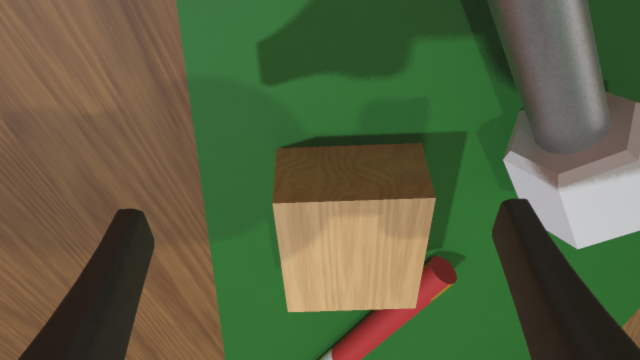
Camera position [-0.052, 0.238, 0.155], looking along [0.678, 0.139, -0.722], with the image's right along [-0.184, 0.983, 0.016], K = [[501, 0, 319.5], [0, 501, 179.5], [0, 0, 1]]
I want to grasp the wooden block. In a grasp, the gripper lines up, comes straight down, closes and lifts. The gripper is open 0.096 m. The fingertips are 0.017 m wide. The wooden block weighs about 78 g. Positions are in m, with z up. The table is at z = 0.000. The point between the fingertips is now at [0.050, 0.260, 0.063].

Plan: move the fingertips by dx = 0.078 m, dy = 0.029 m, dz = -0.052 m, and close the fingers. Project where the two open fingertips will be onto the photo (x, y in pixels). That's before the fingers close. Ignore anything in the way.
[247, 257] and [453, 251]

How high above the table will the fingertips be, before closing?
0.011 m

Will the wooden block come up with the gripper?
Yes.

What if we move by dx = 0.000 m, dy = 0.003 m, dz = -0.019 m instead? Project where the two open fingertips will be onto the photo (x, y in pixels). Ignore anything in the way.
[174, 180] and [489, 172]
